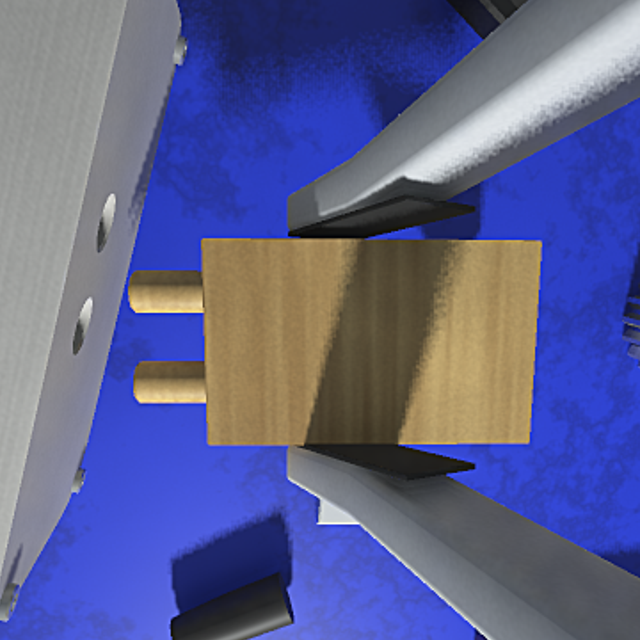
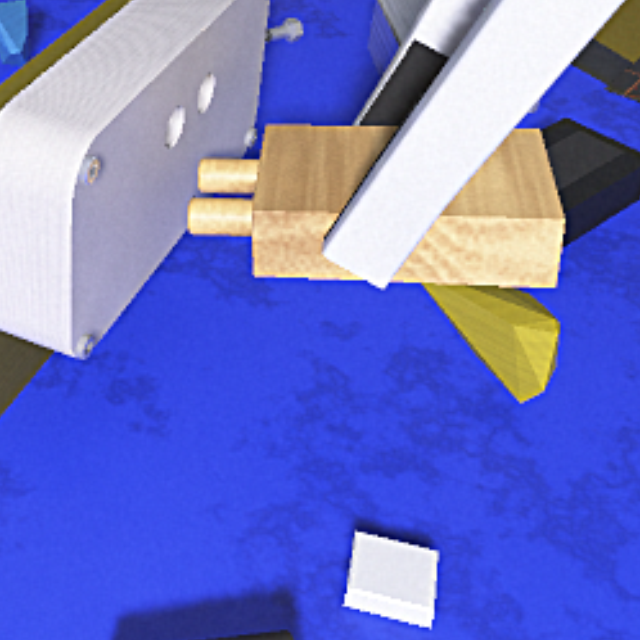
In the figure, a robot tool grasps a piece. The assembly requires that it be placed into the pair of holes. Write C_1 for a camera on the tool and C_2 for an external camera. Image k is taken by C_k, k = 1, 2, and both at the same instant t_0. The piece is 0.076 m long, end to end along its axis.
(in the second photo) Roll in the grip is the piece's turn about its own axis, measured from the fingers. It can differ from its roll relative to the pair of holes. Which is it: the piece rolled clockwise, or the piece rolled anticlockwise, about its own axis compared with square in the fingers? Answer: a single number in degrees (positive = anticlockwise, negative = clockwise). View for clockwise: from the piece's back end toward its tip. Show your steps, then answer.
Across its tip, its midline runs from (194, 179) to (195, 209)
Square in the fingers, that would run from (194, 178) to (195, 211)
So it's rolled about 10° anticlockwise
Answer: 10
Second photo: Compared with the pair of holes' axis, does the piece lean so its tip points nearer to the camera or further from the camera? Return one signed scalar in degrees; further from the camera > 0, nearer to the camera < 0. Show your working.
If it were straight, the piece would be seen about 73° from end-on
It's seen about 82° from end-on
Its back end leans 82 - 73 = 9° further from the camera, so its tip points nearer to the camera
Answer: -9
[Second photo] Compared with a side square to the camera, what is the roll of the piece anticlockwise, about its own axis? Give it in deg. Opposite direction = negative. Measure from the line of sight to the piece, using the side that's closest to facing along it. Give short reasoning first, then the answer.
Across its tip, its midline runs from (194, 179) to (195, 209)
Square to the camera, that would run from (195, 177) to (194, 212)
So it's rolled about 31° anticlockwise
Answer: 31
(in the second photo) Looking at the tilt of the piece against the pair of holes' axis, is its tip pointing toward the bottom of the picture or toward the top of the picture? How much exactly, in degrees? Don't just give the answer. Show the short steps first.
Tip at (195, 194)
50 mm back along its center line: (424, 201)
If it were straight, that would be at (413, 260)
The difference has a component of 60.0 px toward the top of the picture
At about 4.69 px/mm, that's 60.0 / 4.69 = 12.8 mm
Its back end leans asin(12.8 / 50) = 15° that way, so its tip points toward the bottom of the picture
Answer: 15 deg down
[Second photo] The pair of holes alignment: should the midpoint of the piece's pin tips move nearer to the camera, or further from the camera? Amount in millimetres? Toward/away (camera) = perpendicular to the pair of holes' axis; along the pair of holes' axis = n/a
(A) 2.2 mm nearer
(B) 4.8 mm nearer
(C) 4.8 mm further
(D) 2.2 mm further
D
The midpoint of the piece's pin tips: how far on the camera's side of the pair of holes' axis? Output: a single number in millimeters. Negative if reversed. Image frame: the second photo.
2.2
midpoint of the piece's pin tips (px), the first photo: (136, 337)
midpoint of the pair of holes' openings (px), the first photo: (94, 275)
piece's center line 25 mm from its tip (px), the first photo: (265, 337)
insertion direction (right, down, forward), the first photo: [-0.95, -0.25, -0.21]
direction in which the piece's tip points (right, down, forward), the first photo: [-1.00, 0.00, -0.04]
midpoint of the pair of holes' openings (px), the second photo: (190, 109)
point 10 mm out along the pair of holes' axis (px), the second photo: (231, 120)
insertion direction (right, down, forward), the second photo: [-0.89, -0.27, 0.36]
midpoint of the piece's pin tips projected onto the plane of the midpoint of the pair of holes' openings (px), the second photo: (165, 186)
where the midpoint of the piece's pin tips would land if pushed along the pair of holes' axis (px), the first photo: (97, 328)
